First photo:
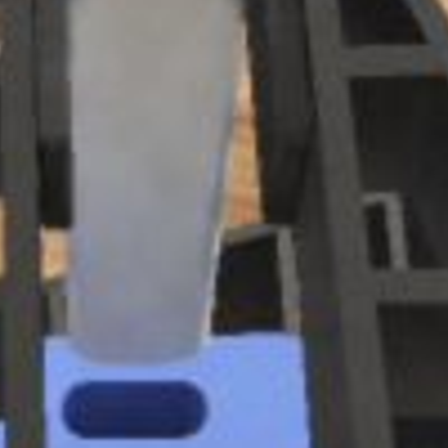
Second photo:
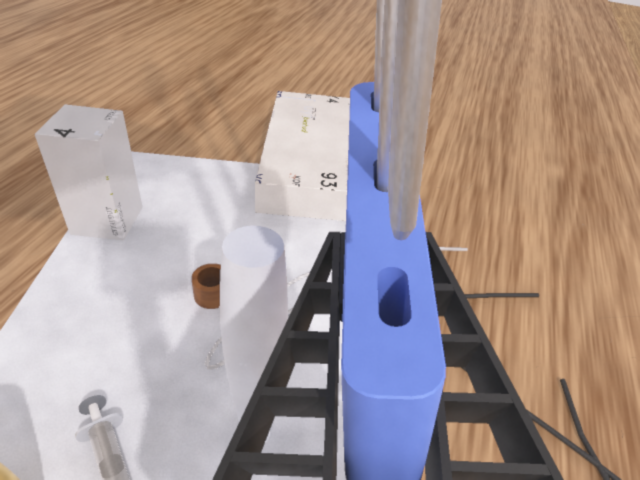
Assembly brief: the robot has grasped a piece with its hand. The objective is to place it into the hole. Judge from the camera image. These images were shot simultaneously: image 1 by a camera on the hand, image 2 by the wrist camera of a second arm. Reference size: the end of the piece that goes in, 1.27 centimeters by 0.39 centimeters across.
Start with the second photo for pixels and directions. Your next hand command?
It's lined up and straight, so slide it straight in.
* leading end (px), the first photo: x=136, y=352
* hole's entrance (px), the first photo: x=134, y=409
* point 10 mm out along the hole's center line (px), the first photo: x=135, y=377
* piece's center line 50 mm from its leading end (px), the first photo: x=147, y=126
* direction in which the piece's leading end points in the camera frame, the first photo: [0.07, 0.52, 0.85]
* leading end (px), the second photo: x=399, y=224
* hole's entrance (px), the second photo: x=393, y=295
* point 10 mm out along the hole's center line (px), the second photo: x=397, y=256
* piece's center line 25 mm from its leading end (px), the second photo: x=412, y=74
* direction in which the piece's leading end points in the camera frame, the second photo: [0.05, 0.74, 0.67]
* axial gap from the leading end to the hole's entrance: 0.0173 m
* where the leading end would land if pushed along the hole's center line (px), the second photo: x=393, y=295
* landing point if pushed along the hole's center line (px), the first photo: x=134, y=409
